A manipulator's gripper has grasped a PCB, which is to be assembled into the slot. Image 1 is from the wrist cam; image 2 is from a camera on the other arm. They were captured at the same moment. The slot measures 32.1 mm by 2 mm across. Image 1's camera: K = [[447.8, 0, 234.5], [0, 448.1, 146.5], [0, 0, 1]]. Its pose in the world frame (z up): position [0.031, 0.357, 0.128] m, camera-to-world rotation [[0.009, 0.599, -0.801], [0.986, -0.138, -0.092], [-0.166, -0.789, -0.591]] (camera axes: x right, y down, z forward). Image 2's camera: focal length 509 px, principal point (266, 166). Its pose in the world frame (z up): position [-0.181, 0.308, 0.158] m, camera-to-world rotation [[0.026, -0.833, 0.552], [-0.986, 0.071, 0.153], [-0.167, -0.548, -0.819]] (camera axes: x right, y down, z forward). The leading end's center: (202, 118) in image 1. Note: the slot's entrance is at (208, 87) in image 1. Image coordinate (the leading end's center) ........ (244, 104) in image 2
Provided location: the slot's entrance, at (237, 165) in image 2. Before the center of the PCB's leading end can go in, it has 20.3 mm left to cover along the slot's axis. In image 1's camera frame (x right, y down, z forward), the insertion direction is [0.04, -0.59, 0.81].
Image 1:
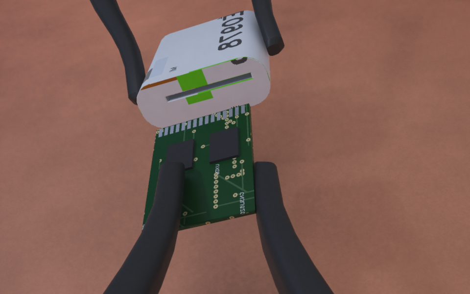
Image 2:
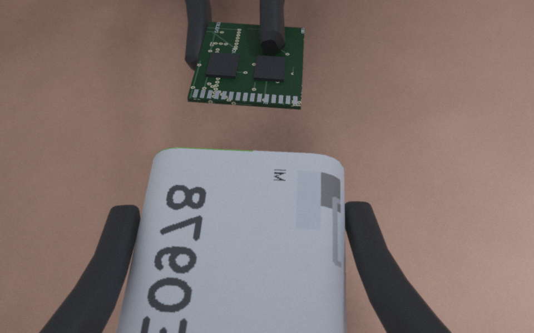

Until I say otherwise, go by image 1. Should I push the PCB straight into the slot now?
Not yet. Swing the PCB's tail end 5° to the left and 10° toward the viewer, pivoting on its leading end. Then push it straight in.

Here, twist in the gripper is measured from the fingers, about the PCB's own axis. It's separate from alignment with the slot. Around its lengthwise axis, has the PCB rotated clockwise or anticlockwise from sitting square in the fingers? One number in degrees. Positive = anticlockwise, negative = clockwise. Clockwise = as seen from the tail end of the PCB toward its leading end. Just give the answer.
22
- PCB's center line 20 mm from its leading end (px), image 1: (200, 166)
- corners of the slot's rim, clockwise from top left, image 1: (165, 97), (250, 73), (252, 78), (167, 101)
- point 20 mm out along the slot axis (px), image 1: (202, 117)
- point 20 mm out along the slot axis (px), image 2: (243, 105)
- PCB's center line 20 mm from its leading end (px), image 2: (250, 61)
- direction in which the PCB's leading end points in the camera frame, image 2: [-0.07, 0.73, -0.68]
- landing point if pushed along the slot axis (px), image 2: (236, 165)
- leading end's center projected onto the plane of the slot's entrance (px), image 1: (208, 87)
